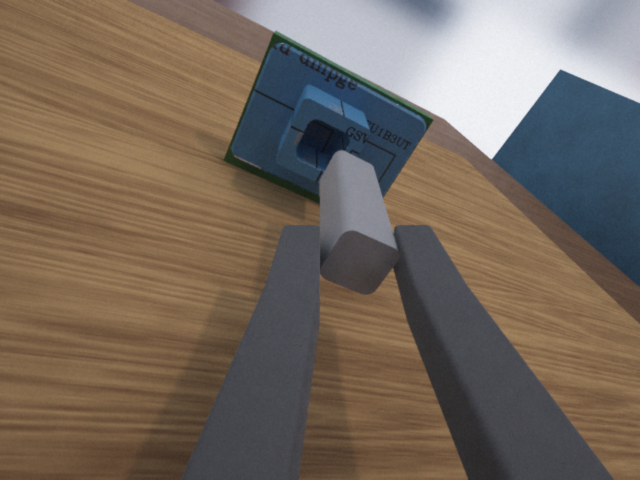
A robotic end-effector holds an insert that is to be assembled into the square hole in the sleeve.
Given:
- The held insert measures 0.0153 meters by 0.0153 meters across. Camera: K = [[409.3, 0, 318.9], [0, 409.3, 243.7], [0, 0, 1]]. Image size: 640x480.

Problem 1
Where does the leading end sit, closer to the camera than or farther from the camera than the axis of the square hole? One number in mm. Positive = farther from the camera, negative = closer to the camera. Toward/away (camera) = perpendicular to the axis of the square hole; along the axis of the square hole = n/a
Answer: 6.3
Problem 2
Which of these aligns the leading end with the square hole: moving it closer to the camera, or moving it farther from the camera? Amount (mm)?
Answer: closer, 6.3 mm
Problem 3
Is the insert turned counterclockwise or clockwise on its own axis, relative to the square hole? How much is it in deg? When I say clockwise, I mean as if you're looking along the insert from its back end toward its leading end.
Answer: 0°
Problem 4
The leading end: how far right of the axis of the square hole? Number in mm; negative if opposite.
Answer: 7.8
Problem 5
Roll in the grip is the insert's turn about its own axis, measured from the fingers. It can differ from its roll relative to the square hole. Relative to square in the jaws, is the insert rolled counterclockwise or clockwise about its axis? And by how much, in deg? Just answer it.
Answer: clockwise, 27°
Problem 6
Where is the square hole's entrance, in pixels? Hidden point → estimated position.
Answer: (322, 147)
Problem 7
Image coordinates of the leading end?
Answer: (346, 176)
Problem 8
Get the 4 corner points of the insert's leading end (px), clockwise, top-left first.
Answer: (337, 147), (377, 167), (355, 203), (316, 185)
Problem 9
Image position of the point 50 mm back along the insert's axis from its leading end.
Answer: (358, 259)
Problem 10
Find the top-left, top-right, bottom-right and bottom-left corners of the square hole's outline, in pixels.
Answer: (311, 116), (352, 137), (331, 175), (292, 156)
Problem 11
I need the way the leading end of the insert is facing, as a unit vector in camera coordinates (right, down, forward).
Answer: [0.00, -0.54, 0.84]
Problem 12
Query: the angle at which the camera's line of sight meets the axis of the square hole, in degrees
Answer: 19°
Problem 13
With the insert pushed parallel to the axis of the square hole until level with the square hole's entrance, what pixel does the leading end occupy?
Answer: (344, 161)
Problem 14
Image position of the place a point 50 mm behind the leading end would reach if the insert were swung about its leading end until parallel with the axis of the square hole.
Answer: (358, 259)
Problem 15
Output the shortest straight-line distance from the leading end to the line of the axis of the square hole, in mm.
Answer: 10.0 mm
